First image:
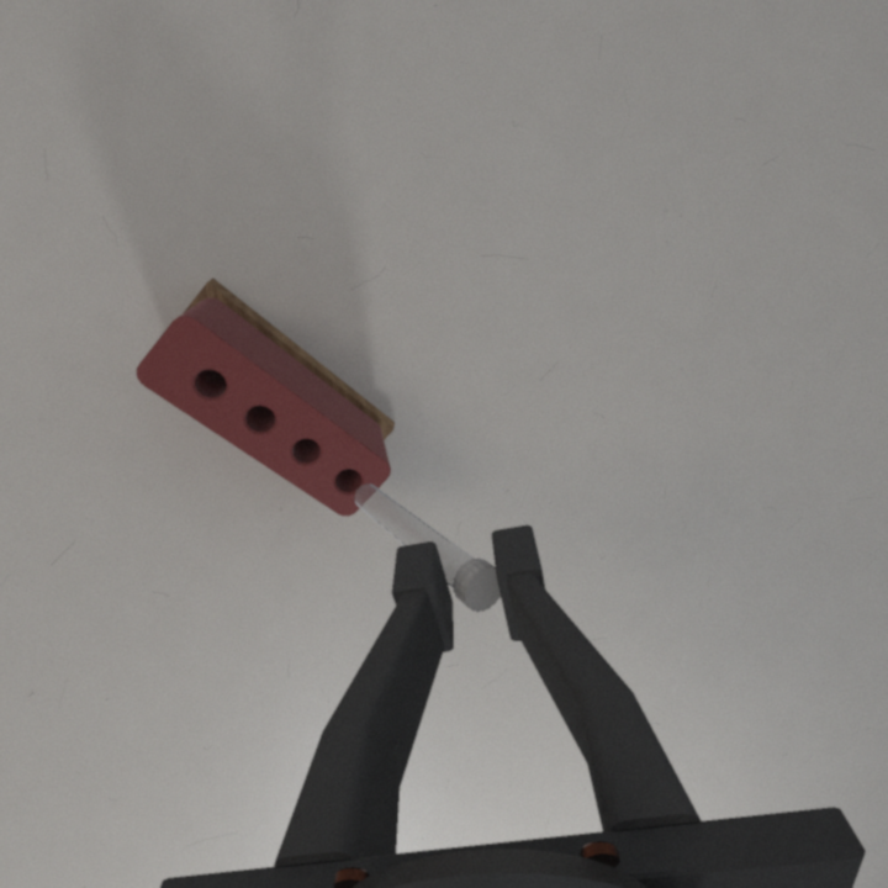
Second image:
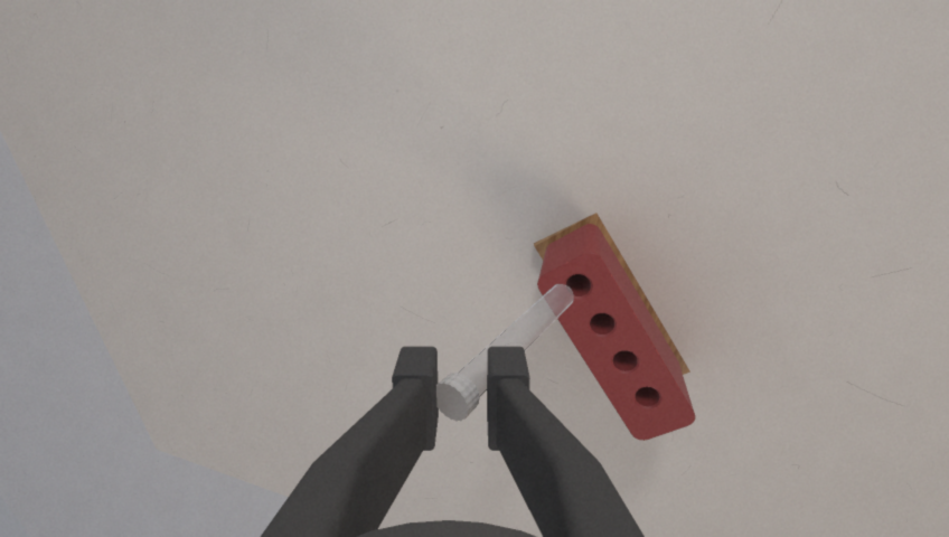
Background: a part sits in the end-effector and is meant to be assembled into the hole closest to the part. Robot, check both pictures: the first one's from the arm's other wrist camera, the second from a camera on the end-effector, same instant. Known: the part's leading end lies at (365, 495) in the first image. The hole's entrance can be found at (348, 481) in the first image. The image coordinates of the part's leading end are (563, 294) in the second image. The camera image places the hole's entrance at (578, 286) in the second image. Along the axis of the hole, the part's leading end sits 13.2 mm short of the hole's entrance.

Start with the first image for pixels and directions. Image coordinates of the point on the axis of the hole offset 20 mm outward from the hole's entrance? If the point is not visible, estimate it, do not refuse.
(350, 505)
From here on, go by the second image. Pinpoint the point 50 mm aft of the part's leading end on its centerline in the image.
(501, 353)
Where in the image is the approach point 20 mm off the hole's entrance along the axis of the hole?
(577, 305)
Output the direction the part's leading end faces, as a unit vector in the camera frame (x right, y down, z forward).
[0.55, -0.35, 0.76]
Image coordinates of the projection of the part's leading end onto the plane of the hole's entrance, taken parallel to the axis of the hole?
(564, 282)
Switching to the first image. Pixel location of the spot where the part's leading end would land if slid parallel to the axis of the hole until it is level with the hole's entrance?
(363, 480)
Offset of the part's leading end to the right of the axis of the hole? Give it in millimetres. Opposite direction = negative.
6
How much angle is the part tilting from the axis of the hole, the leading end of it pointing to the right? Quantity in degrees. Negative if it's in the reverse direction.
-20
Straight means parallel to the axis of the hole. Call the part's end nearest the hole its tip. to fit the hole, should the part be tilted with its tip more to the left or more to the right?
right
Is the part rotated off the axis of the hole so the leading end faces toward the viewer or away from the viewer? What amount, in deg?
Away, 7 degrees
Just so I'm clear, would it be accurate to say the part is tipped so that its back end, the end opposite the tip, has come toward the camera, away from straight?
Yes
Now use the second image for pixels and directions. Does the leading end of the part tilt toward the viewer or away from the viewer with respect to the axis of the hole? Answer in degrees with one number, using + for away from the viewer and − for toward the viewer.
-3
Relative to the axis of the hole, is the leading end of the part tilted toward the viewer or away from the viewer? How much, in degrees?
Toward, 3 degrees
